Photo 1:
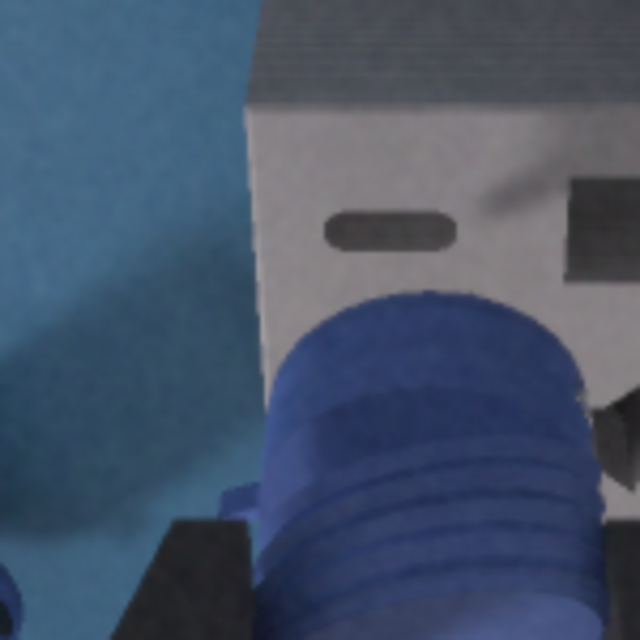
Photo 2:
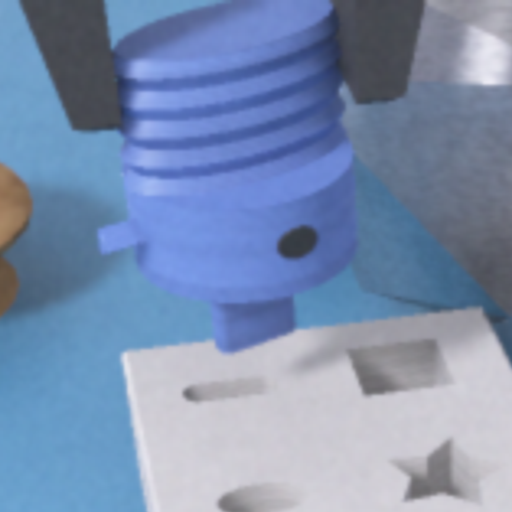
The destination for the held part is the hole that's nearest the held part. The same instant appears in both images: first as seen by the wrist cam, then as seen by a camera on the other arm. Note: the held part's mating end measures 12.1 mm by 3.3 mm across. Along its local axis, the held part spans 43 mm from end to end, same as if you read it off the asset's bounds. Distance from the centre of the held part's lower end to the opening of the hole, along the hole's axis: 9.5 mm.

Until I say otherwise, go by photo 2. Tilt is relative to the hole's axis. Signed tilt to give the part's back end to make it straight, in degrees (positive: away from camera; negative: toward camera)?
+2°
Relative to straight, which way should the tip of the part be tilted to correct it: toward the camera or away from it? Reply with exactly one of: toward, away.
toward
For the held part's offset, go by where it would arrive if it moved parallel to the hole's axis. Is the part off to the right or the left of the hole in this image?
The right
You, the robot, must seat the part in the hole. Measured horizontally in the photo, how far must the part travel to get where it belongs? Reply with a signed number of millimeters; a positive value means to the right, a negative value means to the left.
-4.2 mm
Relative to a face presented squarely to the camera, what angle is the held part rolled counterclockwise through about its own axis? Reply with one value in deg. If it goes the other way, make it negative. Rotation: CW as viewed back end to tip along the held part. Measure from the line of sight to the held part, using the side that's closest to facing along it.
26
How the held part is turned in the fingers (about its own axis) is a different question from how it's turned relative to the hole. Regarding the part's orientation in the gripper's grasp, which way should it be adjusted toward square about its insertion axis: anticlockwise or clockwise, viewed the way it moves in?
Clockwise
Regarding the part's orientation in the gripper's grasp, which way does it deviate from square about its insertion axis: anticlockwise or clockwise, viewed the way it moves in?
Anticlockwise
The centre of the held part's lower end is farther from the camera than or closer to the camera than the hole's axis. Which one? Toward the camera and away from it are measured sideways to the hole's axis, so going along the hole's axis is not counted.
Closer
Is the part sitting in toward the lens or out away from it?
in
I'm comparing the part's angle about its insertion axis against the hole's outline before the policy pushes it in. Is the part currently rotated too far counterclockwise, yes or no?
Yes.
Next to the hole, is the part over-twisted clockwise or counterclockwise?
counterclockwise
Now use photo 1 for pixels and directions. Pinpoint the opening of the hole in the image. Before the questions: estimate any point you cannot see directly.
(390, 231)
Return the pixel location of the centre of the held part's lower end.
(428, 317)
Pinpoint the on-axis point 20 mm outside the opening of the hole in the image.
(386, 355)
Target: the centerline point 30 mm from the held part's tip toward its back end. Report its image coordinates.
(426, 541)
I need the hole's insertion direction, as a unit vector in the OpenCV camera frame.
[0.00, -0.57, 0.82]
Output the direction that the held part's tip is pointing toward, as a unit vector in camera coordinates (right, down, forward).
[0.01, -0.59, 0.81]
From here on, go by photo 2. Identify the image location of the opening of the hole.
(231, 388)
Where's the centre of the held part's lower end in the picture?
(256, 338)
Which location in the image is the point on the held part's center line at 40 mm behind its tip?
(227, 49)
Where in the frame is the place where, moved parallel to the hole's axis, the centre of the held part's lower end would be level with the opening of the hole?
(262, 398)
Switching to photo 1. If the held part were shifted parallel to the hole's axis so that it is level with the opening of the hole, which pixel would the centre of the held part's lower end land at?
(428, 260)
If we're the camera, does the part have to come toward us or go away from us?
toward us
